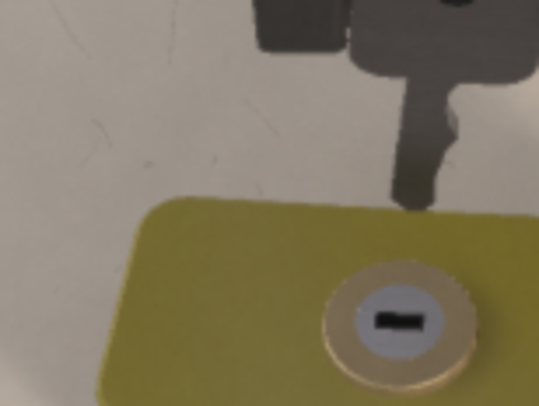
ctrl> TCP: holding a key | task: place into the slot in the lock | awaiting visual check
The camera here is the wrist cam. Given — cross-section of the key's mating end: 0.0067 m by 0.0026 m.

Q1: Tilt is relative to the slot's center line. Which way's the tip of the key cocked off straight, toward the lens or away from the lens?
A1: Away

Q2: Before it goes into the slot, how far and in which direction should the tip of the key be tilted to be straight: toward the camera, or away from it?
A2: 11.8° toward the camera

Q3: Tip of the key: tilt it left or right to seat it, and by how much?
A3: Right by 5.2°

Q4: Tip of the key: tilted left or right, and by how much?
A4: Left by 5.2°

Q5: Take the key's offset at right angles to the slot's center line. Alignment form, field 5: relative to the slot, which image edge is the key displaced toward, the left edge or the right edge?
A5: Right edge

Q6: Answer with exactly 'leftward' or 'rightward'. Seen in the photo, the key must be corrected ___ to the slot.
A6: leftward

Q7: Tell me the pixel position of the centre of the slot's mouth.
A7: (399,321)

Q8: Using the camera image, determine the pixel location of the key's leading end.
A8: (415,202)

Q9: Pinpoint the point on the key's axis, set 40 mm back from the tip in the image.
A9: (448,22)

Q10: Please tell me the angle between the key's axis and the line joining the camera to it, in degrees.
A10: 27.0°

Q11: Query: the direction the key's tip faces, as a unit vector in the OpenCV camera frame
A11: [-0.08, 0.51, 0.85]

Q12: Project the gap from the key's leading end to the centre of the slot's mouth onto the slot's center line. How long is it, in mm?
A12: 28 mm

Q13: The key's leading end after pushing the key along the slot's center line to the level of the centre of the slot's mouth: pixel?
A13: (418,321)
